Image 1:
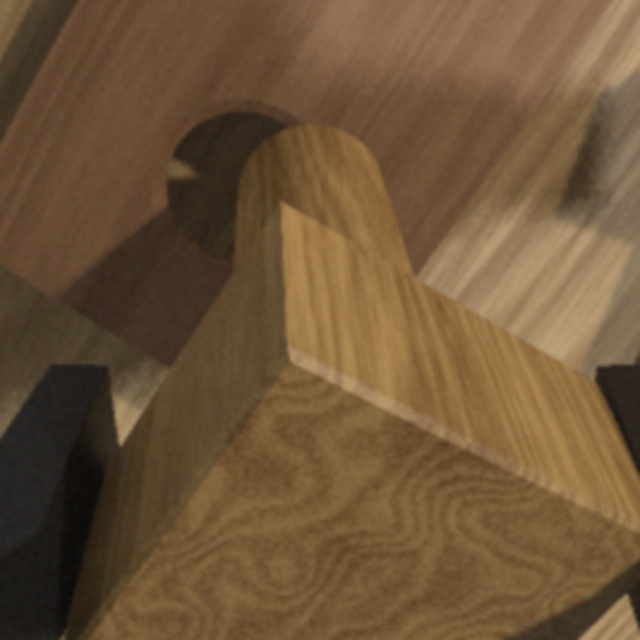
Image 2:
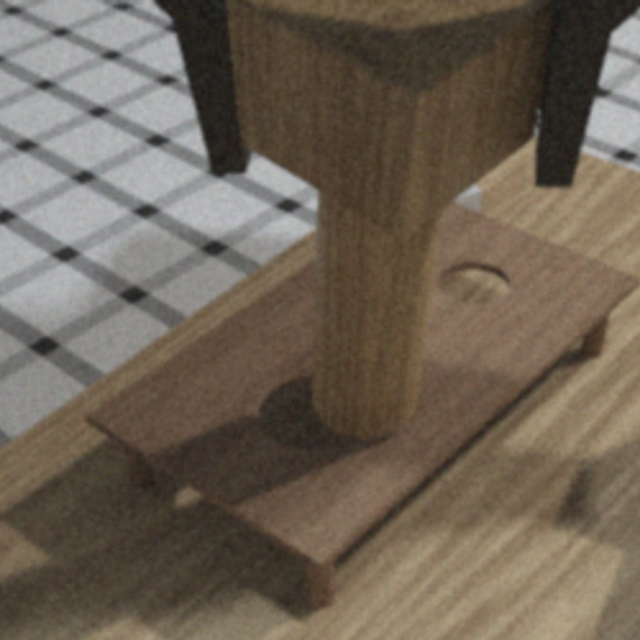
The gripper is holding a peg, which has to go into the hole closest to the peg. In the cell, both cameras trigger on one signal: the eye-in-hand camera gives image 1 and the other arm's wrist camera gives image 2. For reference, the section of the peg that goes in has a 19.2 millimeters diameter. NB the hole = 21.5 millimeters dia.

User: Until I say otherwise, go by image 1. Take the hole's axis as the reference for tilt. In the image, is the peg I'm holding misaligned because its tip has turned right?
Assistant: No
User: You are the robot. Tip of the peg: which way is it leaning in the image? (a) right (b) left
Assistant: b
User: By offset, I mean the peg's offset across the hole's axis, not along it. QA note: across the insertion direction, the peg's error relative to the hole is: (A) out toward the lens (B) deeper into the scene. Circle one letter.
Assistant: A
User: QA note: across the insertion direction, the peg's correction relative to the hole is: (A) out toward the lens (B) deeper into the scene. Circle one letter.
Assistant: B
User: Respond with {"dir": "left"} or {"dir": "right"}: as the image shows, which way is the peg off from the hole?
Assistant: {"dir": "right"}
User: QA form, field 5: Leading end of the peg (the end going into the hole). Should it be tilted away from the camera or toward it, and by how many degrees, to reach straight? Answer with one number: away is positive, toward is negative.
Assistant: 5°
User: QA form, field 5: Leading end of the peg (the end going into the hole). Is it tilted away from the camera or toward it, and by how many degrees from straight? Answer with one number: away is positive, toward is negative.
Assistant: -5°
